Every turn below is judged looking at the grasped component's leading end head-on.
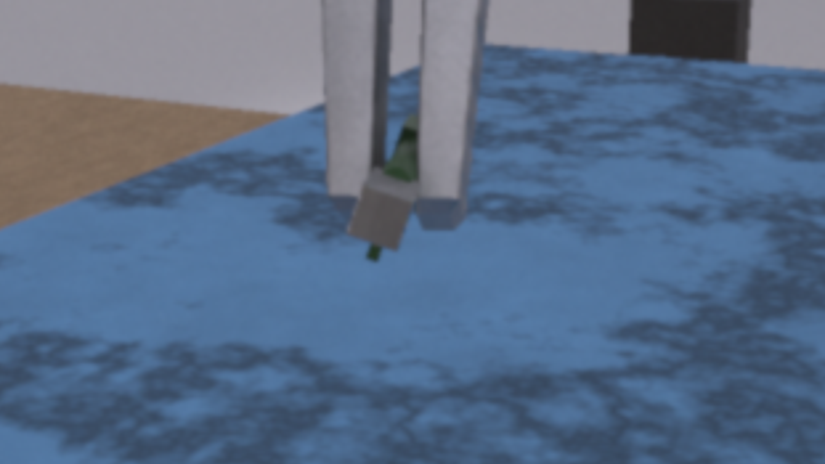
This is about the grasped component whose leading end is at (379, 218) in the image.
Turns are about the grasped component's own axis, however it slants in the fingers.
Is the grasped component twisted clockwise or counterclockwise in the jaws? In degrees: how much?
Clockwise, 18°

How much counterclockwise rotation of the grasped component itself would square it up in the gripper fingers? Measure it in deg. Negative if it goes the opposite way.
18
